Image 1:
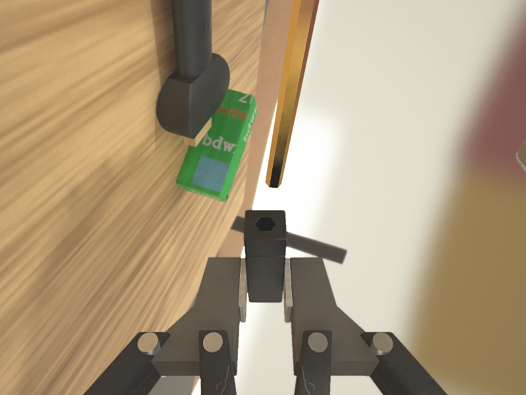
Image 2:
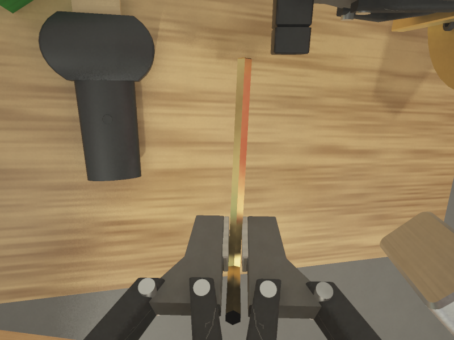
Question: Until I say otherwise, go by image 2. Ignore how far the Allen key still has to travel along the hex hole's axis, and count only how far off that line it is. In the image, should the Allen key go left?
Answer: No

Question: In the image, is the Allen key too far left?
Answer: Yes

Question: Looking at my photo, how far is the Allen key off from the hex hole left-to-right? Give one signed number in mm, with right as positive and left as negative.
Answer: -13.0 mm

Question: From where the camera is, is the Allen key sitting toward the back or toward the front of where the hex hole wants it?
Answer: front

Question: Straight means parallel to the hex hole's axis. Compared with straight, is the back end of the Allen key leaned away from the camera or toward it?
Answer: Toward the camera

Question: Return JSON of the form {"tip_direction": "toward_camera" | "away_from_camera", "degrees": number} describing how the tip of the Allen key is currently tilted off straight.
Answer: {"tip_direction": "away_from_camera", "degrees": 7}

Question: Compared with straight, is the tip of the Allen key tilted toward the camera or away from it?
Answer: The tip is tilted 7° away from the camera.
